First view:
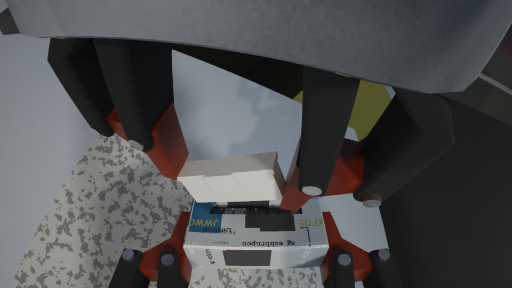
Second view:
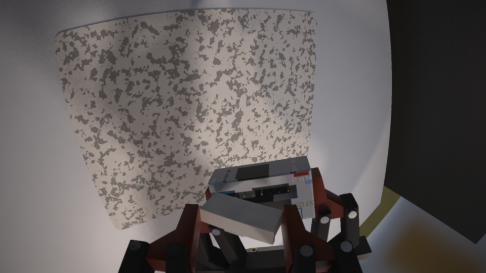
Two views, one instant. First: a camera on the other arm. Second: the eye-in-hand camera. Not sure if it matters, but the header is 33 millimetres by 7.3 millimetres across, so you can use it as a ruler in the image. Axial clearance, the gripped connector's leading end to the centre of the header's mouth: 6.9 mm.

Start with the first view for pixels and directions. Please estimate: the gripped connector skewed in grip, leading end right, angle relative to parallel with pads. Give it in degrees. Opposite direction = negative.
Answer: 26

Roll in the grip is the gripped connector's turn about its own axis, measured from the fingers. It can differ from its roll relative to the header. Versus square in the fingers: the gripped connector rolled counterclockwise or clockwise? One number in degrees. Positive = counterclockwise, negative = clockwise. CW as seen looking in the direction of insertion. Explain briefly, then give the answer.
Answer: Across its leading end, its midline runs from [200, 195] to [285, 191]
Square in the fingers, that would run from [200, 194] to [285, 192]
So it's rolled about 2° counterclockwise
Answer: 2

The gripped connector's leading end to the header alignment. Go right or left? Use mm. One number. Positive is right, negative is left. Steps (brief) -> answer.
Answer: Leading end at [239, 194], header at [255, 206]
Gap along the axis ≈ 6.9 mm
Pushed straight in, it lands at [240, 206]
Its miss has a component of 15.6 px left
Scale that way ≈ 2.78 px/mm
Offset = 15.6 / 2.78 = 5.6 mm
Answer: 5.6

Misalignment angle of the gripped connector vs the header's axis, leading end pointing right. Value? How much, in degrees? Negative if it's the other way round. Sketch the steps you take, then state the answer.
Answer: Leading end at [239, 194]
10 mm back along its center line: [227, 174]
If it were straight, that would be at [237, 173]
The difference has a component of 10.5 px left
At about 3.17 px/mm, that's 10.5 / 3.17 = 3.3 mm
Its back end leans asin(3.3 / 10) = 19° that way, so its leading end points right
Answer: 19

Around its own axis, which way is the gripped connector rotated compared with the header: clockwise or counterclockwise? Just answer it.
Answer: clockwise

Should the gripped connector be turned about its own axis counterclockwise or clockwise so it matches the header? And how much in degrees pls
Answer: counterclockwise, 12°

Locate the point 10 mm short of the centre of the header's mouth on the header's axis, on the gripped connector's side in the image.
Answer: [255, 187]

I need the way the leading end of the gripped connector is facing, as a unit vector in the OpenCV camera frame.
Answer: [0.33, 0.74, 0.58]

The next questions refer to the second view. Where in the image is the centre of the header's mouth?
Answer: [261, 196]

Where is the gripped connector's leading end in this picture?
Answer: [248, 206]

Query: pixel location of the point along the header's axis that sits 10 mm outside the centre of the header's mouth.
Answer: [260, 208]

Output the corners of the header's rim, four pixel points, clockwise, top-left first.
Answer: [225, 193], [296, 184], [297, 197], [229, 206]

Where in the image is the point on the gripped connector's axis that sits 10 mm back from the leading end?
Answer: [238, 220]

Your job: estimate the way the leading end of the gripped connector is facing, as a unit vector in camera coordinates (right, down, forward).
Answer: [0.43, -0.36, 0.83]

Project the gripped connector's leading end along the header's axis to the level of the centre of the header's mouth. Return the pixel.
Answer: [249, 198]

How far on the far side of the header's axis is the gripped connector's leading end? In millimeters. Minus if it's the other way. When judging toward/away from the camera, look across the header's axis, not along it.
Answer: 1.9

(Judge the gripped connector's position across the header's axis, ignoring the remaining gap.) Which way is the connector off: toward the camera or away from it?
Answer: Away from the camera, 1.9 mm.
